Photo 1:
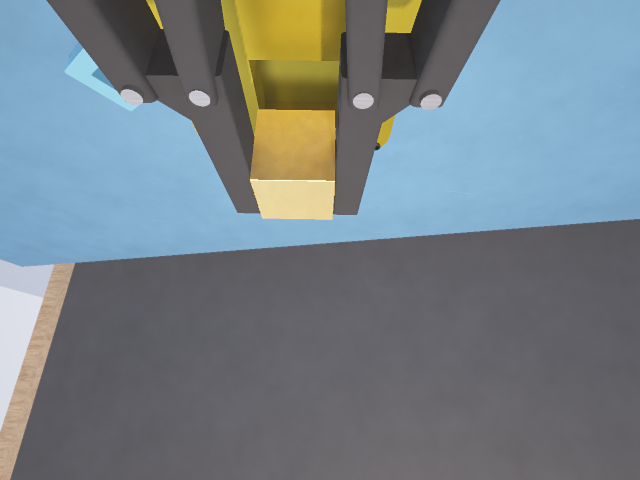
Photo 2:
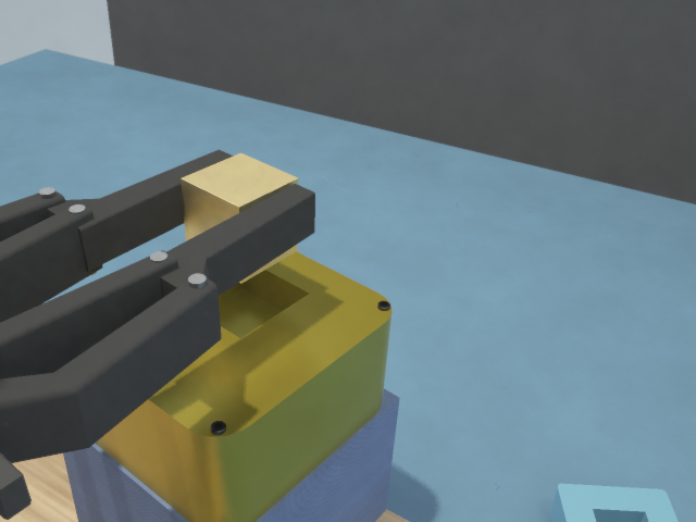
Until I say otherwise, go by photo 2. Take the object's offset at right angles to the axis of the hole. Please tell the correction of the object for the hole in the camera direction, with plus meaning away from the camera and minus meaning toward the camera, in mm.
-0.8 mm
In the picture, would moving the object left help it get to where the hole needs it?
Yes
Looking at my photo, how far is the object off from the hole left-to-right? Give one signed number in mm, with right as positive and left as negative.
+0.8 mm
